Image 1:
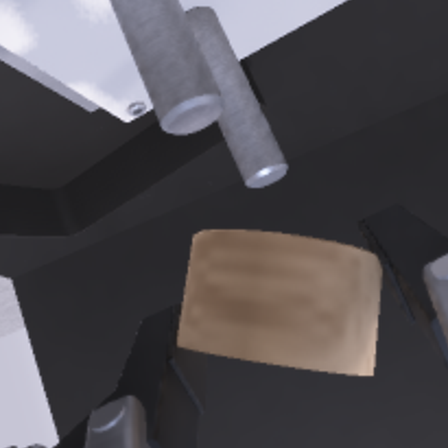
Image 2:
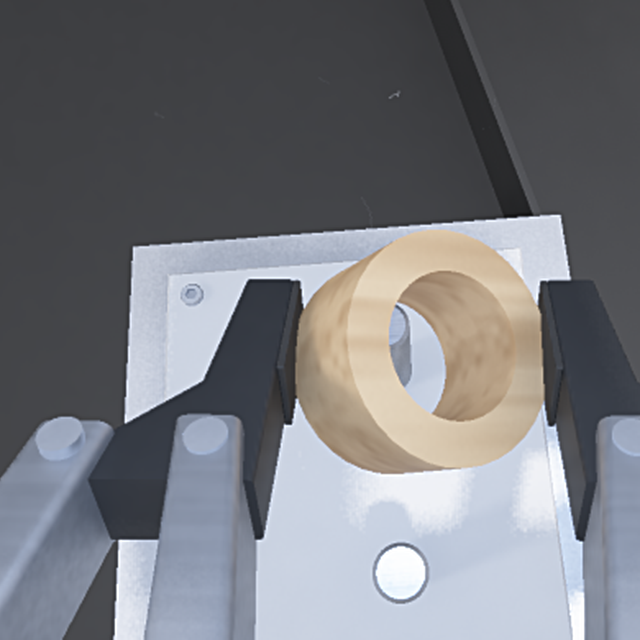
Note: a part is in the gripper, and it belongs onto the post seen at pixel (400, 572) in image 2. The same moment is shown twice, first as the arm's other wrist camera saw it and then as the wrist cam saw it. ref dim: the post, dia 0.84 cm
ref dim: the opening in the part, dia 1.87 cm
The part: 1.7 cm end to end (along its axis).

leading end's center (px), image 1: (286, 248)
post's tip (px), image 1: (195, 119)
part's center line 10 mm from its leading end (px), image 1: (278, 313)
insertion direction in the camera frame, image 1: [-0.38, -0.88, 0.30]
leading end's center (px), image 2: (389, 365)
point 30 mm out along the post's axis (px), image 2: (394, 579)
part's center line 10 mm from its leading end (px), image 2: (426, 353)
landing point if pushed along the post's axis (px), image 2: (392, 385)
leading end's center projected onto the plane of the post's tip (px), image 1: (250, 169)

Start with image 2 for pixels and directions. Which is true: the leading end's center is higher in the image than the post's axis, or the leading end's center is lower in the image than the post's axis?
higher

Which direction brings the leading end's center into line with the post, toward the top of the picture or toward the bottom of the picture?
down

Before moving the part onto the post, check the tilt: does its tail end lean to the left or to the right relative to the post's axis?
right

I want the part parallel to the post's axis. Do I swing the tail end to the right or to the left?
left

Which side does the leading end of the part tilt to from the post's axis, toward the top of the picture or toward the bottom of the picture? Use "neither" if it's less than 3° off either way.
neither

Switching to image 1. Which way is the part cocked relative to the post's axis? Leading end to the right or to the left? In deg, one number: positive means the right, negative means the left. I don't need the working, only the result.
31

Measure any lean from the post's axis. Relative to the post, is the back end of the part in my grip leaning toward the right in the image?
No
